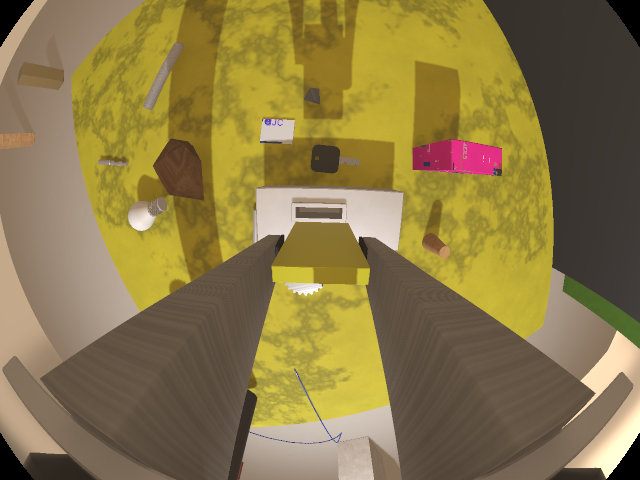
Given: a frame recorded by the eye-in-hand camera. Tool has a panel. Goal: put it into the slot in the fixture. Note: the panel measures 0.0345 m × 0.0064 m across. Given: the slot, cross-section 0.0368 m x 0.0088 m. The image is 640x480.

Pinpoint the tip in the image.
(321, 227)
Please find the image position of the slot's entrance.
(318, 213)
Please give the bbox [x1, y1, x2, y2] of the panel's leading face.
[295, 221, 348, 232]
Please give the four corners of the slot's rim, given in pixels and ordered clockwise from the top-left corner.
(295, 207), (342, 208), (342, 219), (295, 217)
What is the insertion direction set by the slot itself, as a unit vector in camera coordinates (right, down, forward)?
[0.01, -0.28, 0.96]
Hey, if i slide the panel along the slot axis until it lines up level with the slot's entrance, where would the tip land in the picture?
(322, 217)
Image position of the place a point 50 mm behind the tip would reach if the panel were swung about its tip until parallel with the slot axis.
(321, 251)
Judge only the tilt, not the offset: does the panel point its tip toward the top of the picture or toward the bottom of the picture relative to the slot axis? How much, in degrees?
0°
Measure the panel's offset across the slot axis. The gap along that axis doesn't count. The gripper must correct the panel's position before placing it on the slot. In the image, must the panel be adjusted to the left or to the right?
To the left
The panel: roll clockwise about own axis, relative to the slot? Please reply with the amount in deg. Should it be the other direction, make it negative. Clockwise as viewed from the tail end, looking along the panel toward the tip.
0
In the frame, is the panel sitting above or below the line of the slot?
Below
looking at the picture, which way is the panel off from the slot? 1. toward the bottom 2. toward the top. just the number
1
